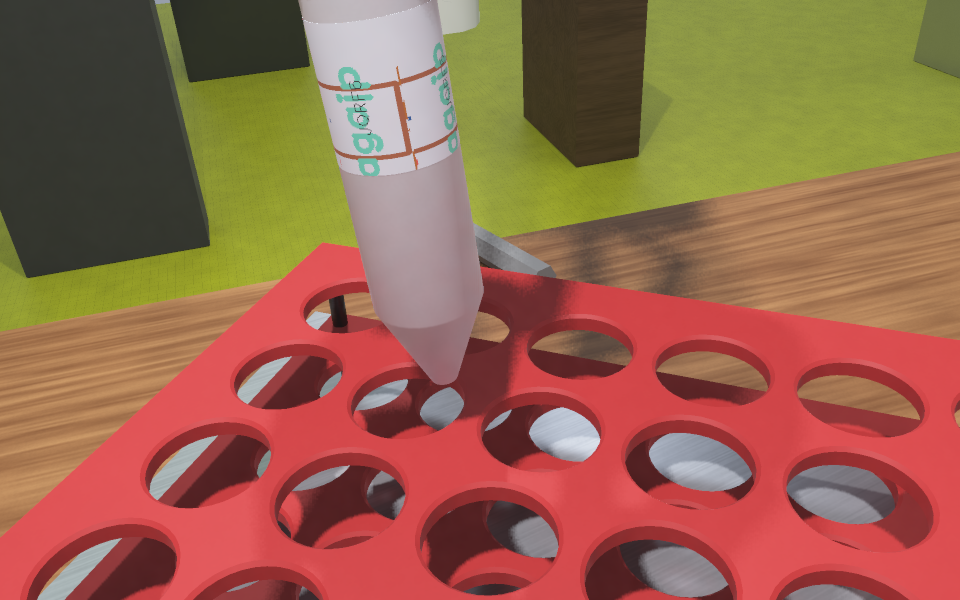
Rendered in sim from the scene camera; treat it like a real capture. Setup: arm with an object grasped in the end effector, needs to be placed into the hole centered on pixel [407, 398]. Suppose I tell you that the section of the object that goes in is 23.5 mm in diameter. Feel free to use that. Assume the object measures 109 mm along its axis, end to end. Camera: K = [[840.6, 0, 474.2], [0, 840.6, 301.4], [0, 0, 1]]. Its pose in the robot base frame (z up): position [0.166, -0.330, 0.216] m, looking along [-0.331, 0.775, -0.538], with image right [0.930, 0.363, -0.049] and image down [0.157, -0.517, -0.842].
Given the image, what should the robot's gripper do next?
Tilt the object's back end 5° right, pivoting on its tip. Shift the object 9.0 mm left and 8.3 mm to the far side. Then slide it straight in.
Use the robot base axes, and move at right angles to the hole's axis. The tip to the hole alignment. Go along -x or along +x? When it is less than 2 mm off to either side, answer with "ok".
-x
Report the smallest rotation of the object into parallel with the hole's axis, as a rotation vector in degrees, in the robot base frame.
[-1, 6, 0]
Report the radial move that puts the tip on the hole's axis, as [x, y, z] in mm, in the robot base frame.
[-11.9, 3.2, 0.0]
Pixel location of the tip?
(444, 376)
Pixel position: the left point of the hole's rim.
(350, 404)
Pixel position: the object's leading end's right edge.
(457, 374)
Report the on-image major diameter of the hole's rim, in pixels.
114 px
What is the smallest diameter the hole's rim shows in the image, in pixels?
71 px
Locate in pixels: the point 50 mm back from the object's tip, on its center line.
(402, 169)
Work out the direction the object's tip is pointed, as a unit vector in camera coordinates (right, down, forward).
[0.14, 0.85, 0.51]
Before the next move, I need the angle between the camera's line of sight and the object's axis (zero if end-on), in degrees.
54°
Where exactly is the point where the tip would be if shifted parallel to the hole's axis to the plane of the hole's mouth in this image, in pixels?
(448, 416)
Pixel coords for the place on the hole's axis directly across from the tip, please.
(403, 359)
